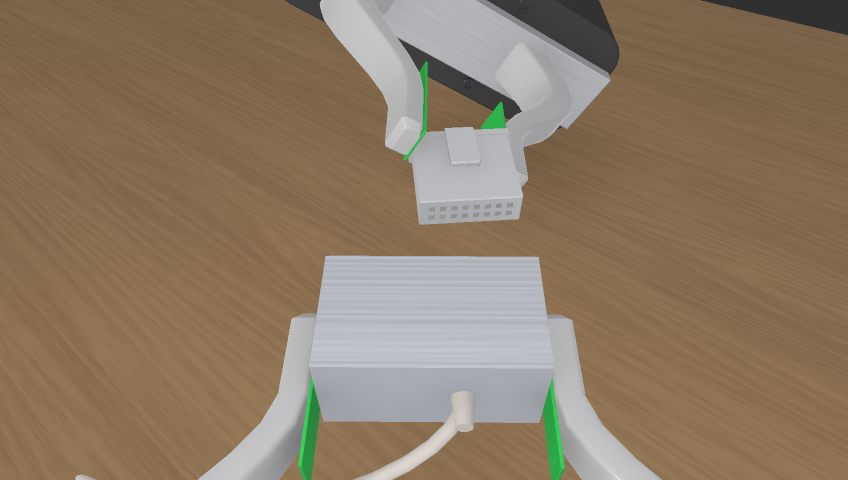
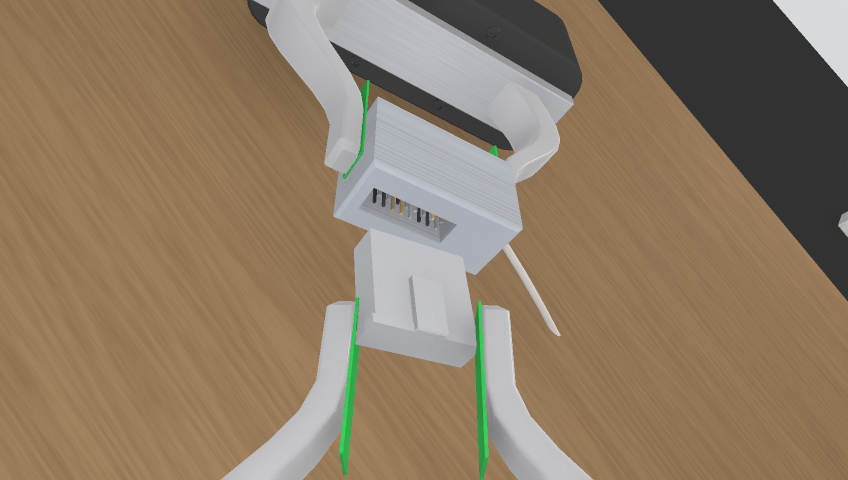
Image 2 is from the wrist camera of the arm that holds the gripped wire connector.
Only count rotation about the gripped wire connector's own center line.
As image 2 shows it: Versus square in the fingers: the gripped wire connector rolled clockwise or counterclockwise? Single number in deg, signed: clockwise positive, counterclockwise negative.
30
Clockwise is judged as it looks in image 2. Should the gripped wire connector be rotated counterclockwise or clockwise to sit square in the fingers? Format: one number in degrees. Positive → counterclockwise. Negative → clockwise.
30
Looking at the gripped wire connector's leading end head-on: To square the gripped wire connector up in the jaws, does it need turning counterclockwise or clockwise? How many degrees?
Clockwise, 30°
